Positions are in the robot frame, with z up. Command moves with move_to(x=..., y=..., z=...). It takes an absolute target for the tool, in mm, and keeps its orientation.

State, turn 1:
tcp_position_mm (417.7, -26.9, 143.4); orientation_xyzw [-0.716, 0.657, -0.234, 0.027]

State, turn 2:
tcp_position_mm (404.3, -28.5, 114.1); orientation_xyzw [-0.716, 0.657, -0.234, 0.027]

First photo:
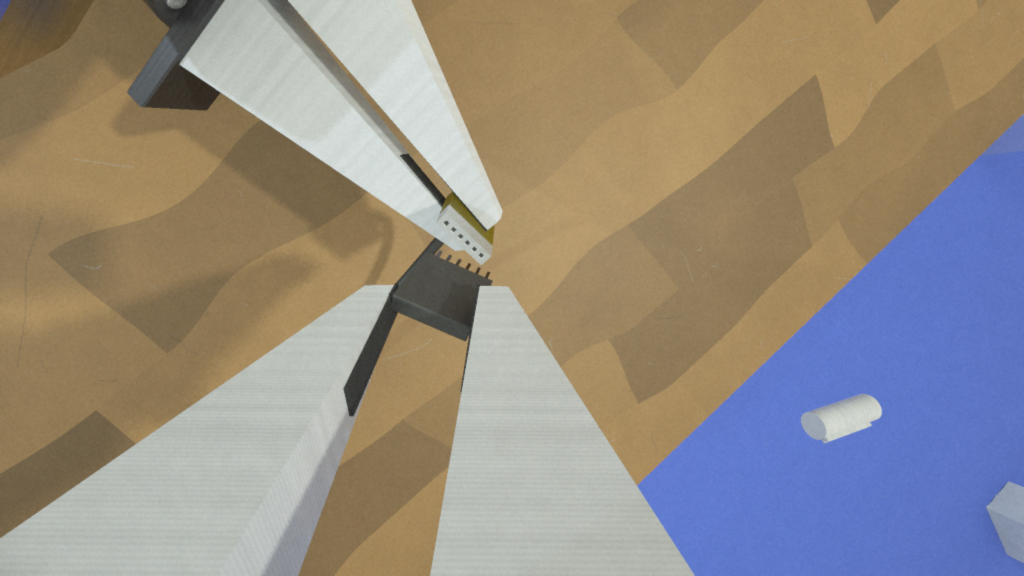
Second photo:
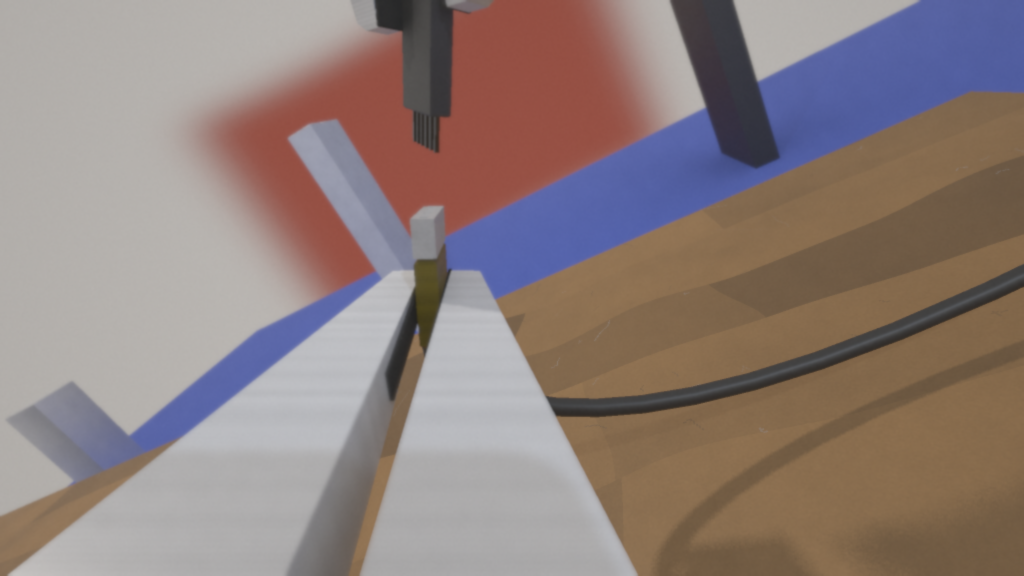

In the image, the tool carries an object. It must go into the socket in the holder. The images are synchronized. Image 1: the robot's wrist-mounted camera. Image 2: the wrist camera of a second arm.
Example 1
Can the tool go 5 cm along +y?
move_to(x=404.3, y=21.5, z=114.1)

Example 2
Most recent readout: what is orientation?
[-0.716, 0.657, -0.234, 0.027]

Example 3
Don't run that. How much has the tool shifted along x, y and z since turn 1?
(-13.4, -1.6, -29.3)
